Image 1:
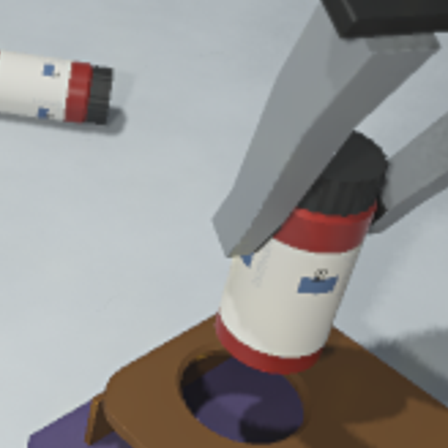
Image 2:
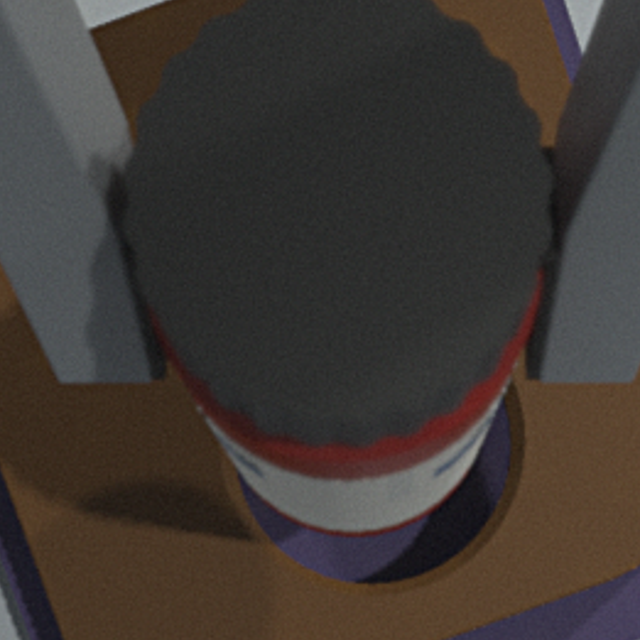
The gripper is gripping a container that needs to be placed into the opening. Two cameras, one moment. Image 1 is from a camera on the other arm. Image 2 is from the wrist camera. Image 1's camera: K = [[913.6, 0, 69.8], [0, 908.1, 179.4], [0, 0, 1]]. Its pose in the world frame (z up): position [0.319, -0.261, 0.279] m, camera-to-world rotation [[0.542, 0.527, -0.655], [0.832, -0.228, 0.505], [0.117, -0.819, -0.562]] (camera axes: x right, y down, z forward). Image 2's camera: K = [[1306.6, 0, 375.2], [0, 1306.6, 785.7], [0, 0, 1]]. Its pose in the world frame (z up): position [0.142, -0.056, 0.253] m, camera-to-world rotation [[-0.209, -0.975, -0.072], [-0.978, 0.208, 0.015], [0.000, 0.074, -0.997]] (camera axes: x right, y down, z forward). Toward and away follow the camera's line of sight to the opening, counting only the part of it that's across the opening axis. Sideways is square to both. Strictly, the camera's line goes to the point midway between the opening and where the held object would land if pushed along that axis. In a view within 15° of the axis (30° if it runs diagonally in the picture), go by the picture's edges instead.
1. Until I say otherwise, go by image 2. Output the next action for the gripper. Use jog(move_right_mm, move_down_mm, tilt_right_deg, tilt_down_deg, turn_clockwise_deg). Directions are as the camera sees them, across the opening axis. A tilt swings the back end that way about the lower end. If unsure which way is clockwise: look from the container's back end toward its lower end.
jog(2.5, 0.1, 0, 0, 0)
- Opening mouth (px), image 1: [243, 390]
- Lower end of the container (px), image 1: [266, 338]
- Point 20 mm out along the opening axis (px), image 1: [256, 350]
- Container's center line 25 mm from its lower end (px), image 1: [285, 283]
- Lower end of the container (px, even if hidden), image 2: [353, 406]
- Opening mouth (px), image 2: [372, 441]
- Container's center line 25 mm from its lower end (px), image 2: [350, 362]
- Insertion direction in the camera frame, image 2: [0.00, -0.07, 1.00]
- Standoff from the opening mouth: 2.5 cm
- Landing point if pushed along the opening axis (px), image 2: [356, 440]
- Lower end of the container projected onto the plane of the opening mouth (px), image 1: [250, 389]
